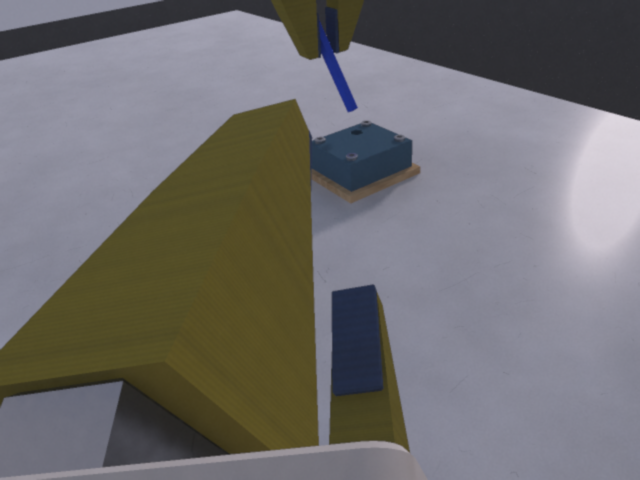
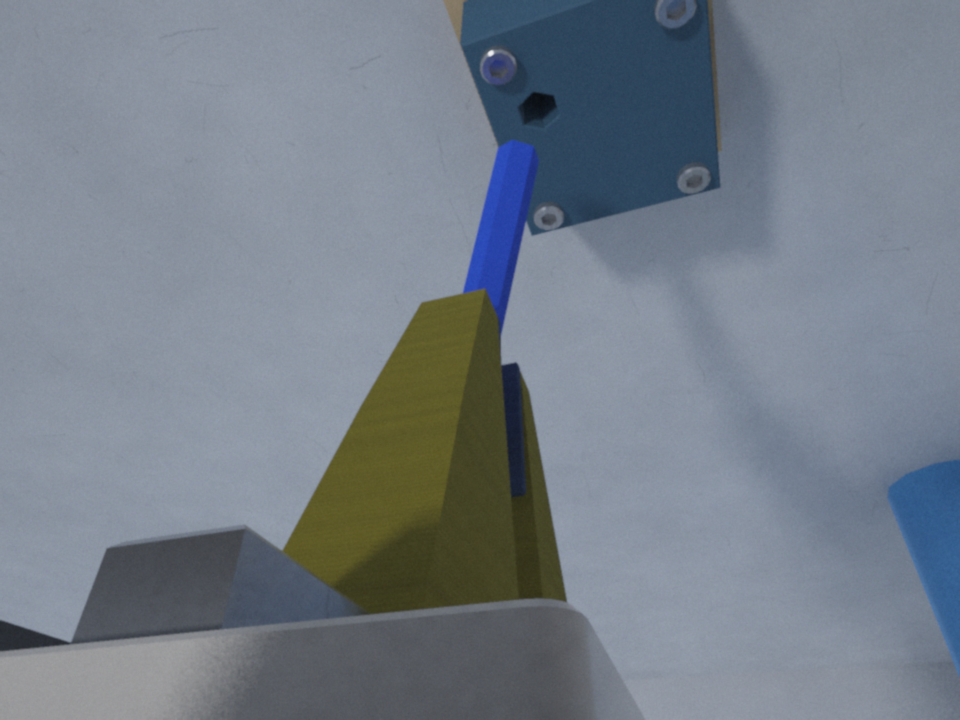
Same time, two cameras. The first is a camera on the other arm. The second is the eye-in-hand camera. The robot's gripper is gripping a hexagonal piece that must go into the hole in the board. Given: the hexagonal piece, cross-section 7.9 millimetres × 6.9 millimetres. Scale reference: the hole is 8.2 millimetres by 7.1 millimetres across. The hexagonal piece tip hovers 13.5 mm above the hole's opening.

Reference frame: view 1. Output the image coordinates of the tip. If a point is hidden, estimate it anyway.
(352, 109)
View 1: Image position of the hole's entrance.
(356, 132)
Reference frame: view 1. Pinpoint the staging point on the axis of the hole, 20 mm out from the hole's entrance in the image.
(355, 101)
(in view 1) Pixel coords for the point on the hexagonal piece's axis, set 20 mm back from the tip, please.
(339, 79)
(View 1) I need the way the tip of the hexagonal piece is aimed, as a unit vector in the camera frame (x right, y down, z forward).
[0.42, 0.80, 0.43]
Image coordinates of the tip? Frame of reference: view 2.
(518, 154)
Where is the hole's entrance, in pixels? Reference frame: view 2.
(538, 111)
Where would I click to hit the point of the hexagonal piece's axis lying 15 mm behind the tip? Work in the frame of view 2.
(502, 224)
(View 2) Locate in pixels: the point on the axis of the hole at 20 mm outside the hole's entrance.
(543, 172)
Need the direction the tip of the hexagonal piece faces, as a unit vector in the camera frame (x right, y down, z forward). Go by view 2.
[0.21, -0.92, 0.32]
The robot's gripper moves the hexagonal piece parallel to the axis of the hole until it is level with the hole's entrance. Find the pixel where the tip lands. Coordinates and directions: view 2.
(517, 114)
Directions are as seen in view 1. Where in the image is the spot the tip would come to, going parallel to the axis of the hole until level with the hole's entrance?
(353, 129)
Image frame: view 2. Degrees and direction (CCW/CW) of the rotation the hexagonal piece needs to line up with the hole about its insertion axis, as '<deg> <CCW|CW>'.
2 CCW
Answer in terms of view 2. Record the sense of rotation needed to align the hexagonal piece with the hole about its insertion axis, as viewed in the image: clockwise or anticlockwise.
anticlockwise
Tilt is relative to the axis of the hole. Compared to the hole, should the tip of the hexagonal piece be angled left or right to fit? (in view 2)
Left.
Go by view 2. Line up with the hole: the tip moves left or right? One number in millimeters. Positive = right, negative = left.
4.3
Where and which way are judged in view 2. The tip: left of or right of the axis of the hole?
left
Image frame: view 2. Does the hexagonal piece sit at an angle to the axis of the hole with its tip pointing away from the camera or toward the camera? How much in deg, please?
18 degrees toward
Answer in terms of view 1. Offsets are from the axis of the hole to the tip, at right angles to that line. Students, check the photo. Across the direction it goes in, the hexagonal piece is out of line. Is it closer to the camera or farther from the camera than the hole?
Farther
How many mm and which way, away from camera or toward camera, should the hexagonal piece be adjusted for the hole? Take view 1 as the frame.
3.8 mm toward the camera.
